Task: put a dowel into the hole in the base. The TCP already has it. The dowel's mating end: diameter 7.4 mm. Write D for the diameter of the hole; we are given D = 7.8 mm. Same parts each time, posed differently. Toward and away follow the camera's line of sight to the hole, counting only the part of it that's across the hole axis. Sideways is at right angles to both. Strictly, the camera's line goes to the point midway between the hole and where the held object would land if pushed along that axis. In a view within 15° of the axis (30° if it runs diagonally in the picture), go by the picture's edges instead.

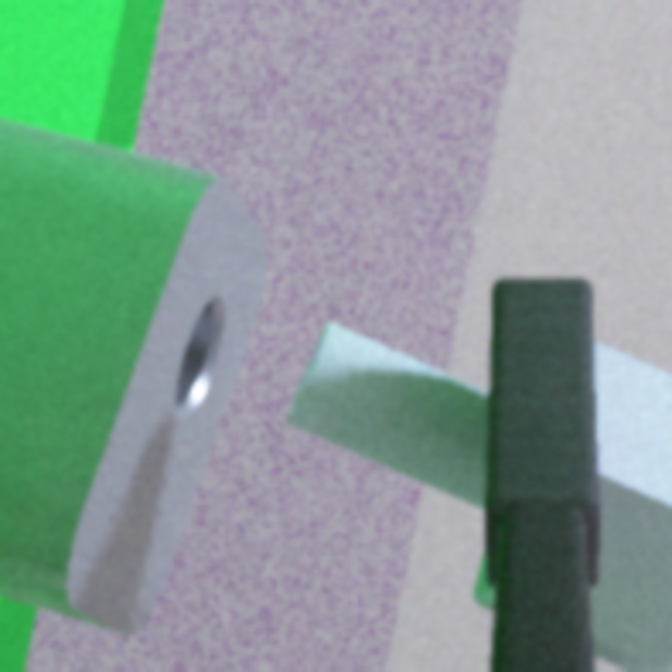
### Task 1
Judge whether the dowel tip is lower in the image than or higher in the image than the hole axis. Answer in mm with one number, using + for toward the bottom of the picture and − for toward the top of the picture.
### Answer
-1.0
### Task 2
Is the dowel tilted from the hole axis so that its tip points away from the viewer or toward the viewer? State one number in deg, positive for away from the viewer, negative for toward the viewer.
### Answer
-16
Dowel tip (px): (308, 372)
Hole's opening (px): (200, 356)
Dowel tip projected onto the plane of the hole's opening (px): (188, 338)
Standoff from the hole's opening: 9.4 mm

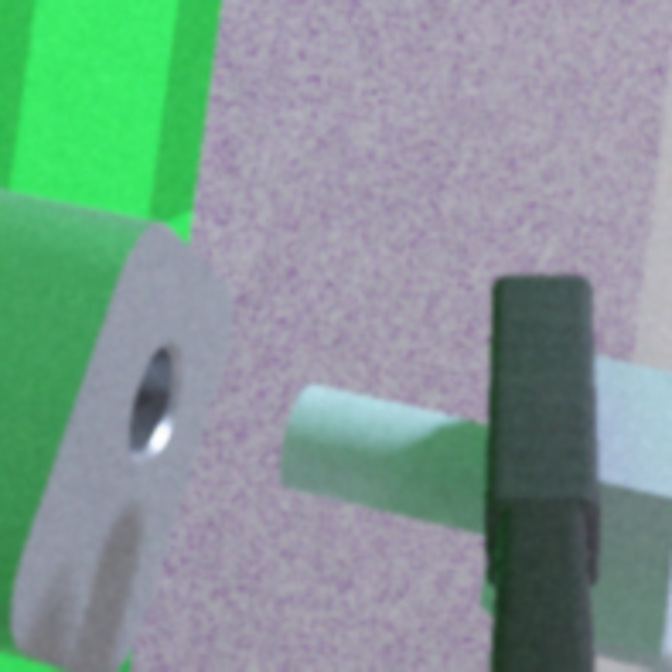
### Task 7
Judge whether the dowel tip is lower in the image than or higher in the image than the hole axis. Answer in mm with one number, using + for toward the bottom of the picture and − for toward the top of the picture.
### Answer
0.0
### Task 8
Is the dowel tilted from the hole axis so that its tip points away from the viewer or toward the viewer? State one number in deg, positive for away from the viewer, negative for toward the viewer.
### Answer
0
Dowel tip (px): (300, 435)
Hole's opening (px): (157, 402)
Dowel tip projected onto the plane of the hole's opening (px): (157, 402)
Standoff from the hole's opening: 11.8 mm

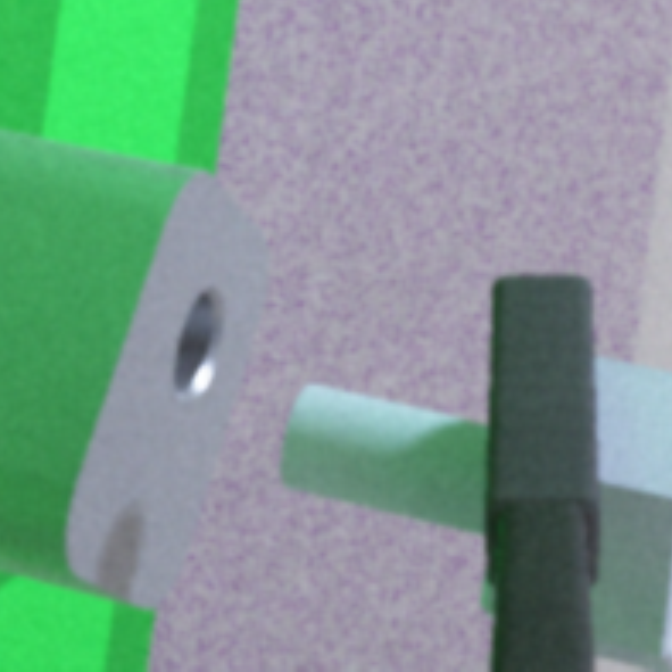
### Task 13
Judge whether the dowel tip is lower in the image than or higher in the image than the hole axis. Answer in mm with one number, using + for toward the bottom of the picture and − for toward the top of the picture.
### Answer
4.8
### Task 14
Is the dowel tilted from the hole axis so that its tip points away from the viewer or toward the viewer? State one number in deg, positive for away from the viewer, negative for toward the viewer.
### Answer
0
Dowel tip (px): (300, 435)
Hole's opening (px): (199, 344)
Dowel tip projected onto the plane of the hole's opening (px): (158, 402)
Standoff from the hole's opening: 11.7 mm

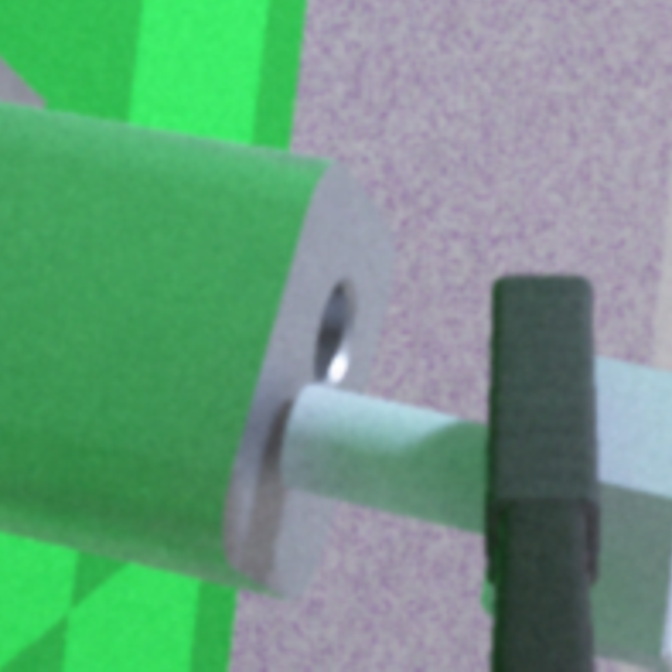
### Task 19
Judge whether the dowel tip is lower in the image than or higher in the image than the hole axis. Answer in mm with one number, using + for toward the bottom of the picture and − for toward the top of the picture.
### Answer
7.7
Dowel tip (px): (300, 435)
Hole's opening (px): (335, 335)
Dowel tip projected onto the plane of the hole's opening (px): (283, 432)
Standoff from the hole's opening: 1.3 mm
